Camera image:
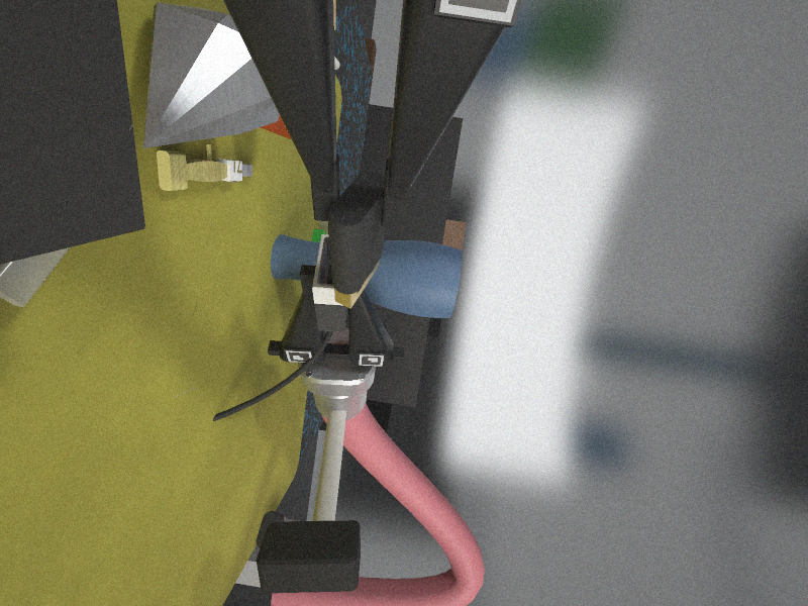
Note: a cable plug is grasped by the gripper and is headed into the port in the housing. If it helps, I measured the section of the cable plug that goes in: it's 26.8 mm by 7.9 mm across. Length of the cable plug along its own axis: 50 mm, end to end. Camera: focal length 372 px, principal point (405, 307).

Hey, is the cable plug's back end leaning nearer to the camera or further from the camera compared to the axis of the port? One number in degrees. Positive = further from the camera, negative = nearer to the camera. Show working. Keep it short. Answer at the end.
Tip at (358, 282)
50 mm back along its center line: (359, 198)
If it were straight, that would be at (360, 191)
The difference has a component of 6.1 px nearer to the camera
At about 2.0 px/mm, that's 6.1 / 2.0 = 3.0 mm
Its back end leans asin(3.0 / 50) = 3° that way, so its tip points further from the camera
Answer: -3
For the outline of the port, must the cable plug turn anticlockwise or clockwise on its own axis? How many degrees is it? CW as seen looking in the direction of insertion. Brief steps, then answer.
Across its tip, its midline runs from (350, 279) to (365, 286)
Matched to the port, that would run from (349, 282) to (366, 283)
So it's rolled about 25° clockwise
Answer: Anticlockwise, 25°
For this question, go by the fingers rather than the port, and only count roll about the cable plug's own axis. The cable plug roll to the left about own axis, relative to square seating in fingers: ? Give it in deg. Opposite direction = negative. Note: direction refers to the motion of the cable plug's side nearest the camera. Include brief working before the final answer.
Across its tip, its midline runs from (350, 279) to (365, 286)
Square in the fingers, that would run from (349, 282) to (366, 283)
So it's rolled about 25° to the left
Answer: 25
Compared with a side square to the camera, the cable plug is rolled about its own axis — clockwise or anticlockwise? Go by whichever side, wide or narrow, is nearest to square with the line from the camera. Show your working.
Across its tip, its midline runs from (350, 279) to (365, 286)
Square to the camera, that would run from (349, 282) to (366, 282)
So it's rolled about 28° clockwise
Answer: Clockwise
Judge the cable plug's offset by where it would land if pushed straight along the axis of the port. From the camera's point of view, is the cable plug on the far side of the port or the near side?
The near side
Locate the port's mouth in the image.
(332, 260)
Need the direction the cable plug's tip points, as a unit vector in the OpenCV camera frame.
[-0.12, 0.50, 0.86]
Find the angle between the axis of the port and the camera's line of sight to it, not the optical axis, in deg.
41°
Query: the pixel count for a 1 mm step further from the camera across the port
1.6
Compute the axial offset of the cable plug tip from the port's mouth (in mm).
1.0 mm
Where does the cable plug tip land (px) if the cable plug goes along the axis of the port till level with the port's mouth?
(357, 284)
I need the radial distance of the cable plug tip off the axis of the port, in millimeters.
18.0 mm
